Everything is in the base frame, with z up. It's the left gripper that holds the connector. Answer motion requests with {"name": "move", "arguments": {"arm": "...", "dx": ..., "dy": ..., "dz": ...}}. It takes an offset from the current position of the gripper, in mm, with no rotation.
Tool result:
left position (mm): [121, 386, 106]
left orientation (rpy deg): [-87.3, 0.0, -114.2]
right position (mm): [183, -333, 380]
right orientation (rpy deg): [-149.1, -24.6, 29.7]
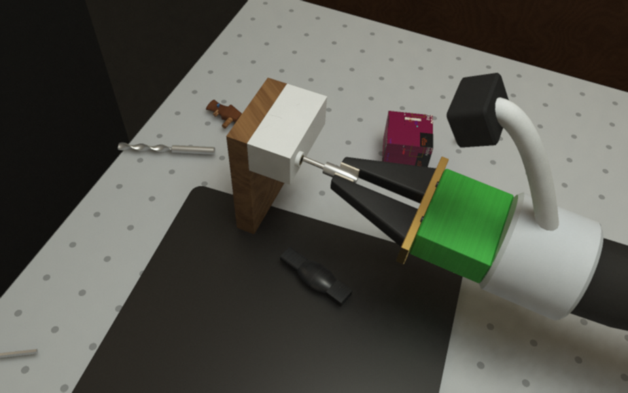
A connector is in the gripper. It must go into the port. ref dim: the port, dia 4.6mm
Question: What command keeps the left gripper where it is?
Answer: {"name": "move", "arguments": {"arm": "left", "dx": 0, "dy": 0, "dz": 0}}
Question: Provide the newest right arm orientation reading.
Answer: [-149.1, -24.6, 29.7]
